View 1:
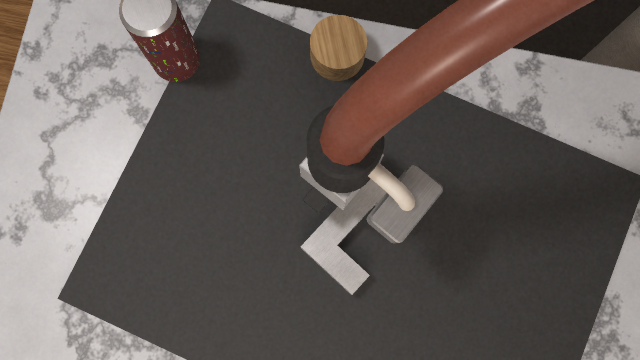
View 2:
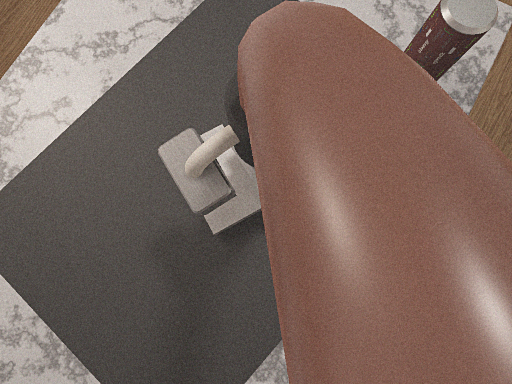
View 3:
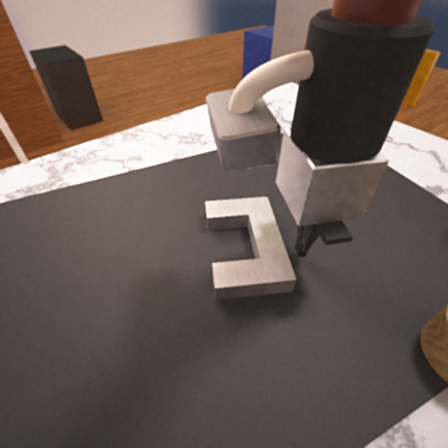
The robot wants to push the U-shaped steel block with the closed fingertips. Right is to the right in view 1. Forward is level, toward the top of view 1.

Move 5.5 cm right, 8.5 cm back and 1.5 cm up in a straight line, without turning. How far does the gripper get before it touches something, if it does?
About 1.5 cm
